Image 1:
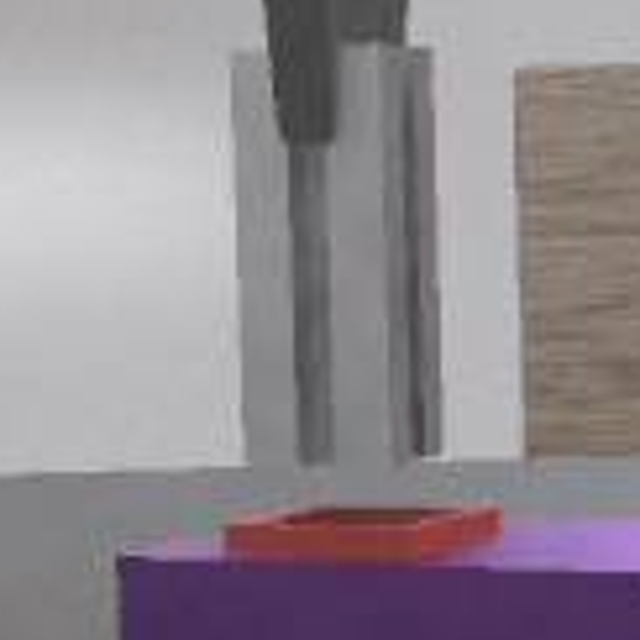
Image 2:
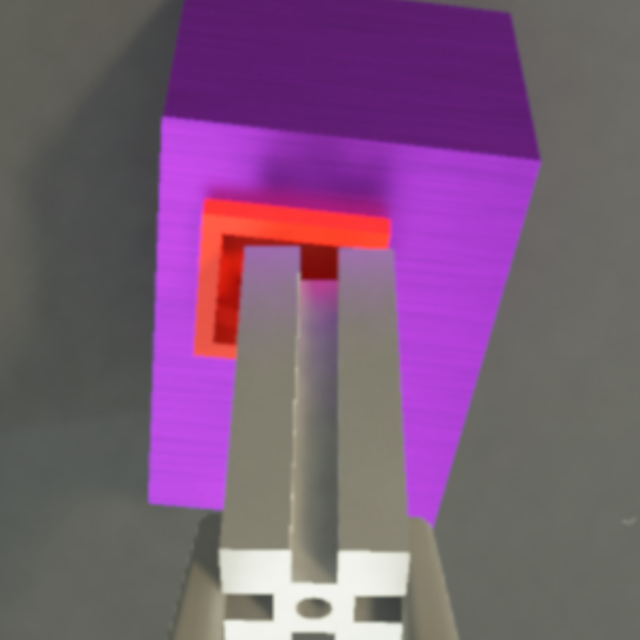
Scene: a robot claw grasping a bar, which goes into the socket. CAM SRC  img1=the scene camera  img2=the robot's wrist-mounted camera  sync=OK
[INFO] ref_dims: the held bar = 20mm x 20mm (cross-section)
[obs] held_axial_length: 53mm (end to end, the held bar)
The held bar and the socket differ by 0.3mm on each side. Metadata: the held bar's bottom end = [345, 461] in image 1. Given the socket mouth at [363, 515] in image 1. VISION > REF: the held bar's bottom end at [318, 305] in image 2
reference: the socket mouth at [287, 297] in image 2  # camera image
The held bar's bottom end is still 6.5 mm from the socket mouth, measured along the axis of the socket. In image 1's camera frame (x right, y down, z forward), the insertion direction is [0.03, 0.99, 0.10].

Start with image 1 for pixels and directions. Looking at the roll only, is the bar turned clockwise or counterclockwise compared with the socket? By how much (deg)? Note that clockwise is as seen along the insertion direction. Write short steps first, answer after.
Across its leading end, its midline runs from [273, 461] to [418, 461]
Matched to the socket, that would run from [277, 460] to [415, 462]
So it's rolled about 6° counterclockwise
So: Counterclockwise, 6 degrees
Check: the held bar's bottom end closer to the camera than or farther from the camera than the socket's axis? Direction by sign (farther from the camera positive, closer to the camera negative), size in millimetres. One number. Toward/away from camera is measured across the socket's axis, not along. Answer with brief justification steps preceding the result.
Image 1: leading end at [345, 461], socket at [363, 515]
Image 2: leading end at [318, 305], socket at [287, 297]
Let g be the gap along the axis, d the offset away from image 1's camera, and s the offset to the right in image 1
s ≈ -2.1 mm
In image 1 it looks 7.0 mm out along the axis: 0.99 g + 0.1 d = 7.0
In image 2 it looks 4.5 mm across the axis (right is positive): 0.92 d + 0.39 s = 4.5
Solving: g = 6.5 mm, d = 5.8 mm
So: 5.8
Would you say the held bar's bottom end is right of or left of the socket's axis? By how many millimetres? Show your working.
Leading end at [345, 461], socket at [363, 515]
Gap along the axis ≈ 6.5 mm
Pushed straight in, it lands at [347, 511]
Its miss has a component of 16.1 px left
Scale that way ≈ 7.79 px/mm
Offset = 16.1 / 7.79 = 2.1 mm
So: Left, 2.1 mm
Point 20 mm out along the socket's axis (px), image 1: [358, 358]
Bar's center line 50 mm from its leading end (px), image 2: [314, 589]
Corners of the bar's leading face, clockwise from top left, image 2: [245, 246], [393, 248], [385, 359], [249, 357]
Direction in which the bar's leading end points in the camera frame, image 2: [0.01, -0.73, 0.69]
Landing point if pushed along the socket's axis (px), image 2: [319, 276]
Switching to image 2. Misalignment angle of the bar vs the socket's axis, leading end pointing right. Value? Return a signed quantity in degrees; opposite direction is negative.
0
